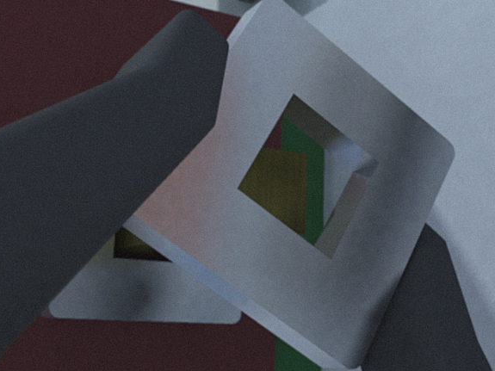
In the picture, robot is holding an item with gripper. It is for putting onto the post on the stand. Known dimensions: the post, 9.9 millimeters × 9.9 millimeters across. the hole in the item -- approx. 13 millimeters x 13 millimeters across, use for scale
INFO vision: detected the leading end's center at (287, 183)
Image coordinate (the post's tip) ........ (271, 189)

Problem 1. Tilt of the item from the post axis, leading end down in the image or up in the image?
Down

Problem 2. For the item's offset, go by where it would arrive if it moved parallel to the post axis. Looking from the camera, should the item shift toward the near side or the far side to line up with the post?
Far side

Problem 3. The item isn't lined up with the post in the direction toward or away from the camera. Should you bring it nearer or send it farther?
Farther

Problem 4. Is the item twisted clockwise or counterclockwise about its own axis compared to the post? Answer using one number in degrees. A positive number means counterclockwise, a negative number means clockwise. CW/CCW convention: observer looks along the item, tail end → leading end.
-29.9

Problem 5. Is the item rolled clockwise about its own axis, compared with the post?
Yes

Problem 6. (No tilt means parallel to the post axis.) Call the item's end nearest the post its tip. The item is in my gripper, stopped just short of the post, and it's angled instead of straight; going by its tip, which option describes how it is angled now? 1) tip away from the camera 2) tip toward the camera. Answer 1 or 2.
1
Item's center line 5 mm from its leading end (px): (309, 175)
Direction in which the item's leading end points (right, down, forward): [-0.49, 0.25, 0.84]
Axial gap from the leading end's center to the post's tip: 4.8 mm
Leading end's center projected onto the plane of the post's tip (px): (265, 188)
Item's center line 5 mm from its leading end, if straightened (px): (312, 177)
